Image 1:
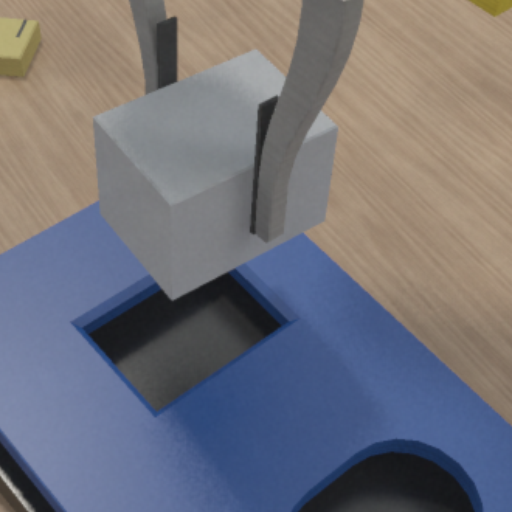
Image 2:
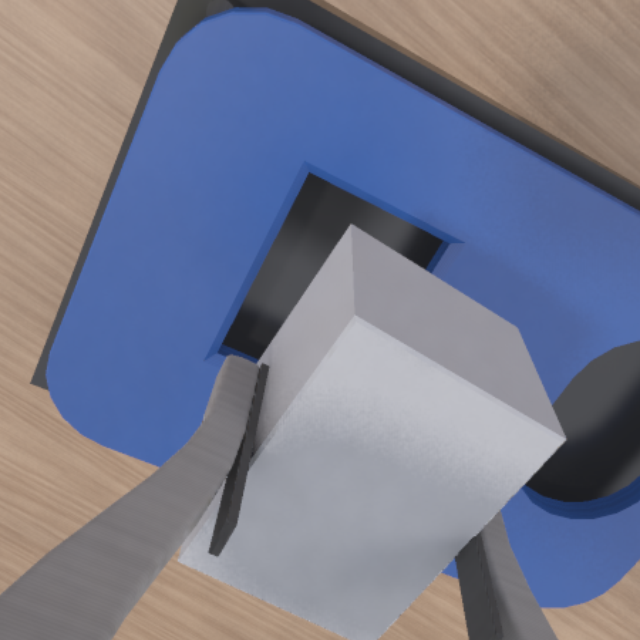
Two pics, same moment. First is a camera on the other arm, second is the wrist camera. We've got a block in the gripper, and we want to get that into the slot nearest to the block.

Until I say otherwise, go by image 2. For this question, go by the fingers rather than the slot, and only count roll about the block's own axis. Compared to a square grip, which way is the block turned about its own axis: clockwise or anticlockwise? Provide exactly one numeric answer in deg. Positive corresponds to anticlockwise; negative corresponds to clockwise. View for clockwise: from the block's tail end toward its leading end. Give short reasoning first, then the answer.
Across its leading end, its midline runs from [278, 336] to [432, 423]
Square in the fingers, that would run from [274, 342] to [437, 417]
So it's rolled about 5° clockwise
Final answer: -5

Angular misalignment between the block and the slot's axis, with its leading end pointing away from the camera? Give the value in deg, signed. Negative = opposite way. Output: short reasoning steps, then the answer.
Leading end at [357, 380]
30 mm back along its center line: [362, 498]
If it were straight, that would be at [370, 502]
The difference has a component of 4.2 px nearer to the camera
At about 6.11 px/mm, that's 4.2 / 6.11 = 0.7 mm
Its tail end leans asin(0.7 / 30) = 1° that way, so its leading end points further from the camera
Final answer: +1

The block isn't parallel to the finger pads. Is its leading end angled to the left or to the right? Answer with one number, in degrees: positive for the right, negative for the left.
-2

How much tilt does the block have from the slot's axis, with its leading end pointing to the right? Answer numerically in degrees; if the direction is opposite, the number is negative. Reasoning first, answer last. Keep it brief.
Leading end at [357, 380]
30 mm back along its center line: [362, 498]
If it were straight, that would be at [370, 502]
The difference has a component of 7.9 px to the left
At about 7.85 px/mm, that's 7.9 / 7.85 = 1.0 mm
Its tail end leans asin(1.0 / 30) = 2° that way, so its leading end points to the right
Final answer: +2

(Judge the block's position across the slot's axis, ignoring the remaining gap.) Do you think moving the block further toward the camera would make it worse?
Yes

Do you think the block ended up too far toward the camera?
Yes

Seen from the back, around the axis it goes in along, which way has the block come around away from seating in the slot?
Clockwise
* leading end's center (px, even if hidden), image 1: [213, 218]
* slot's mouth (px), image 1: [187, 320]
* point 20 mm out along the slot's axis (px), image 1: [189, 273]
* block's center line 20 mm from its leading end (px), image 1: [215, 158]
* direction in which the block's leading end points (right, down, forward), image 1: [-0.09, 0.67, 0.74]
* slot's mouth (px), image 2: [330, 304]
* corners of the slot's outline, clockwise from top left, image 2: [309, 175], [451, 247], [347, 413], [216, 357]
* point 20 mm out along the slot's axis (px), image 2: [332, 352]
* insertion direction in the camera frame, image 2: [-0.04, -0.52, 0.85]
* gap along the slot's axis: 37.7 mm
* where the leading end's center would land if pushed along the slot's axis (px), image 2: [347, 283]
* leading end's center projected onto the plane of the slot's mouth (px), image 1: [206, 311]

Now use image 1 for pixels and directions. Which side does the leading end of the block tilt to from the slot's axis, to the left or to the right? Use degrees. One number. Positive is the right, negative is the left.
+1
